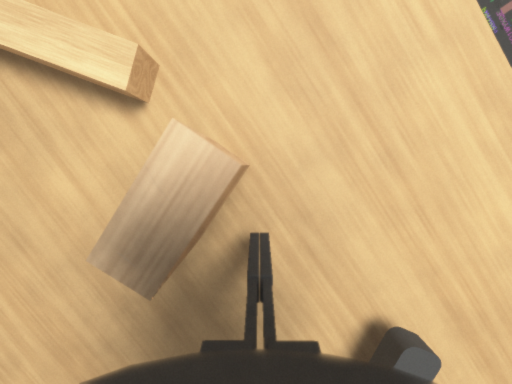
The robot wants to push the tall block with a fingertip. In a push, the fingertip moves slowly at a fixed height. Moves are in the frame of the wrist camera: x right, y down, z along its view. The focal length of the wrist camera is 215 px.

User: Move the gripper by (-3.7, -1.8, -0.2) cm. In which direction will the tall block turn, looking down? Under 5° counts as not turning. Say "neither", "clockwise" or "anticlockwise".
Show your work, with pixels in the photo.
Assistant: The push goes from (259, 243) to (192, 211).
In the photo, it goes mostly left.
The center of mass is at (191, 198). Projected to the push's height, it's at (201, 194).
The push's line passes below the center of mass.
Pushing left, below the center of mass, turns it clockwise.
Answer: clockwise

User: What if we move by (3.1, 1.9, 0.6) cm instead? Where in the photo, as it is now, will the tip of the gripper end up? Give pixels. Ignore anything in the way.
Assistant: (312, 273)
